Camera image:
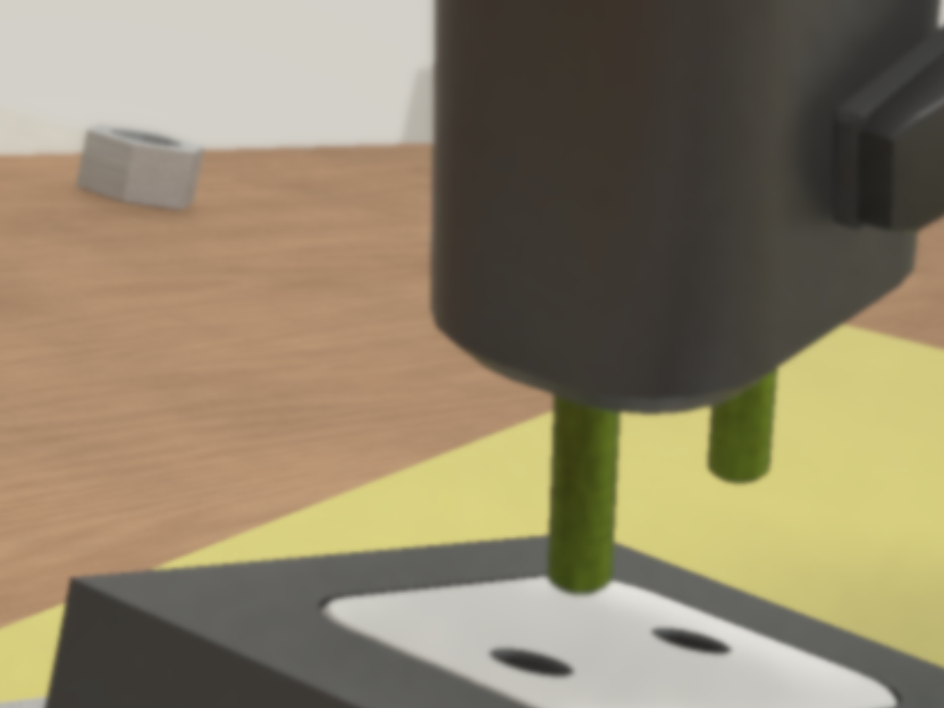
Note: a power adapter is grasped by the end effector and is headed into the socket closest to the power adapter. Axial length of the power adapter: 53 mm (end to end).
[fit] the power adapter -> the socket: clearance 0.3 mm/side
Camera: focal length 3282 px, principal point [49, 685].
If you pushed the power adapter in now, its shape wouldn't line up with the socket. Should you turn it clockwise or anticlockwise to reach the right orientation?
Turn it clockwise.
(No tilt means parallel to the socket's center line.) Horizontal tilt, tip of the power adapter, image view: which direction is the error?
Right
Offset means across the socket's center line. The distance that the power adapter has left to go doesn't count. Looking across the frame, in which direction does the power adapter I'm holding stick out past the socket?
To the right.
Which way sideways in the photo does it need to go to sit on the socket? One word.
left
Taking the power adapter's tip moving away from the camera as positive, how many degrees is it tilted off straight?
17.9°
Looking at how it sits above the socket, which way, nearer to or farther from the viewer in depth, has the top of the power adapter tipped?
Toward the viewer
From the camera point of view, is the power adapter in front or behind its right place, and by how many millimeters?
Behind, 1.3 mm
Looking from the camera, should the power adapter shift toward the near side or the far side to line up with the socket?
Near side
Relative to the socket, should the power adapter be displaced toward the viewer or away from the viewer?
Toward the viewer
